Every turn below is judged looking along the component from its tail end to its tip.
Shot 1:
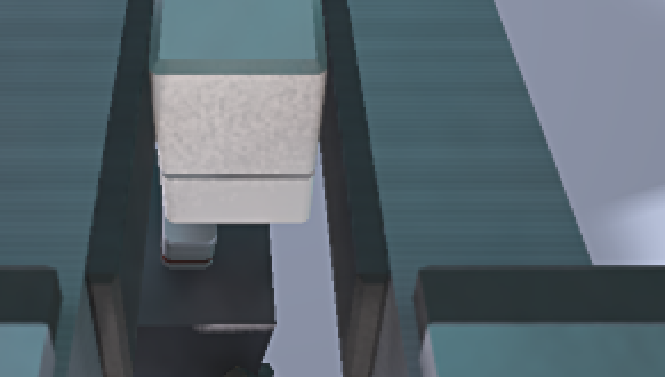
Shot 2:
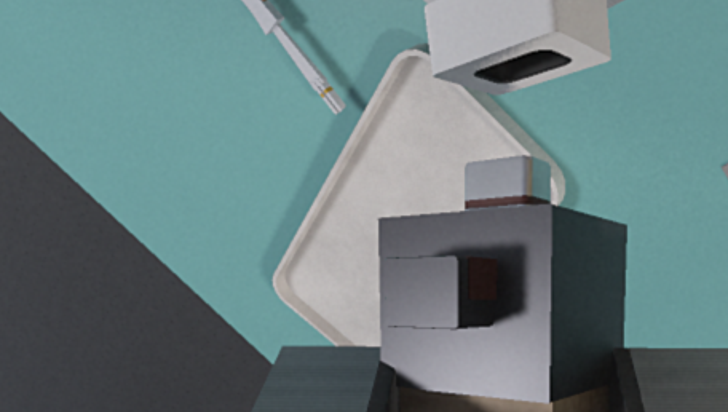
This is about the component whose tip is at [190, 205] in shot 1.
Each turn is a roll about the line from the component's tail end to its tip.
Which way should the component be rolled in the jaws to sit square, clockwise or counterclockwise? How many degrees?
31.9 degrees clockwise
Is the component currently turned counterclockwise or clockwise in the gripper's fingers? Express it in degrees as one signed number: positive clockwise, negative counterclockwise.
-31.9
